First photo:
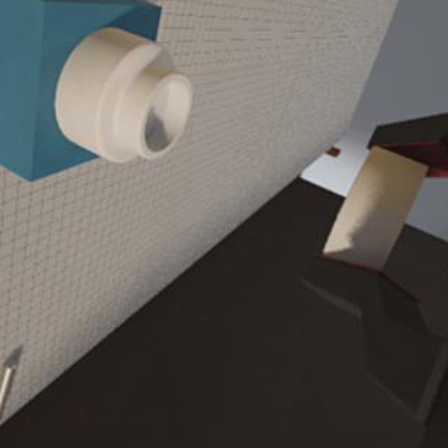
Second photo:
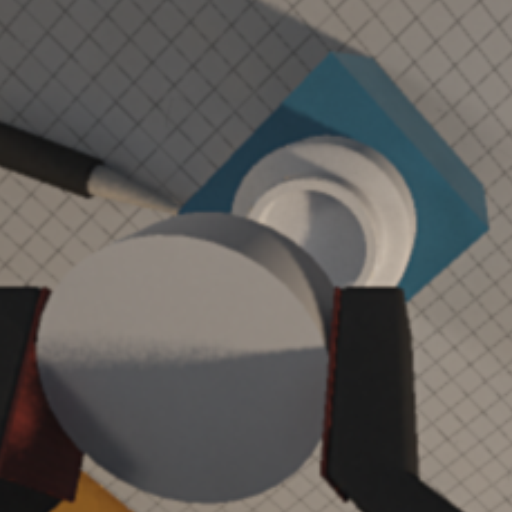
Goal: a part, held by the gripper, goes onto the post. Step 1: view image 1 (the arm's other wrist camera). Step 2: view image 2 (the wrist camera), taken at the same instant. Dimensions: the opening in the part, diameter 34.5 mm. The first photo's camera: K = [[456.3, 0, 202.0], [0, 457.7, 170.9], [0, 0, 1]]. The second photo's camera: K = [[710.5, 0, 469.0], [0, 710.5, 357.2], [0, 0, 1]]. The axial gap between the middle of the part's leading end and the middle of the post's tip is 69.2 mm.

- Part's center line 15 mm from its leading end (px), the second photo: [188, 377]
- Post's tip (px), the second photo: [310, 246]
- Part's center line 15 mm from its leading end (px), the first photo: [397, 224]
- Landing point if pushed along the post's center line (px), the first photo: [167, 123]
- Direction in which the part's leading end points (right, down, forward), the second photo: [0.00, -0.37, 0.93]
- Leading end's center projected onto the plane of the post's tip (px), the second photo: [316, 239]
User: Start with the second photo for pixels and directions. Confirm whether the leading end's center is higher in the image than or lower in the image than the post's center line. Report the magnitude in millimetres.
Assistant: Higher, 1.9 mm
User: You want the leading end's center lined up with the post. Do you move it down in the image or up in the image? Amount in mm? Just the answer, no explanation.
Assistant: Down, 1.9 mm
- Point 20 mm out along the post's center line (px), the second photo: [291, 267]
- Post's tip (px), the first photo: [167, 117]
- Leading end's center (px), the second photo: [224, 338]
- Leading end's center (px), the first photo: [348, 203]
